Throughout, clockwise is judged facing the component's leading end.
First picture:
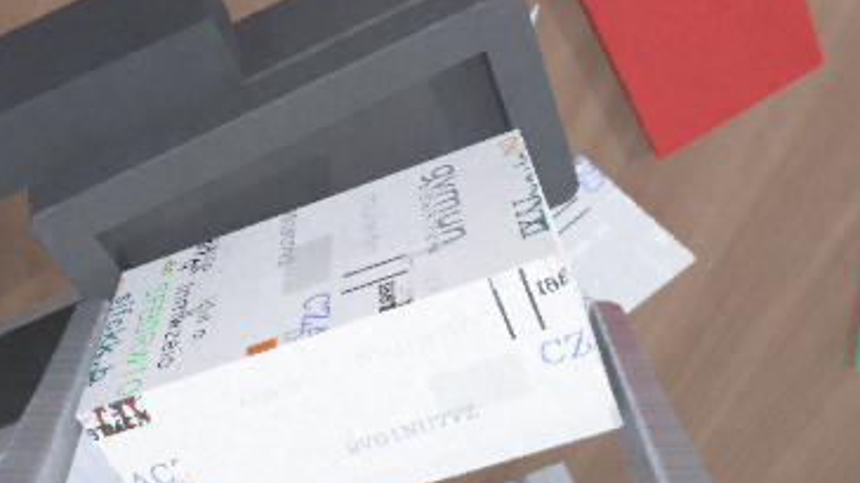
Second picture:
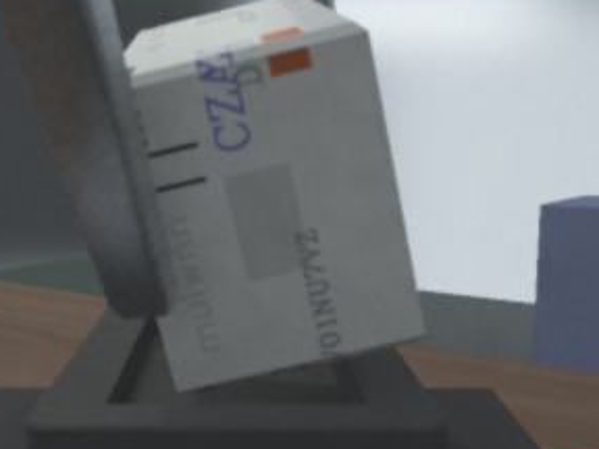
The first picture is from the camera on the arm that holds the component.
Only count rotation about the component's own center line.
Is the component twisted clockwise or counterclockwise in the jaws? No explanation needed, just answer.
Clockwise

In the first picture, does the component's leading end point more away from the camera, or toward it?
Away
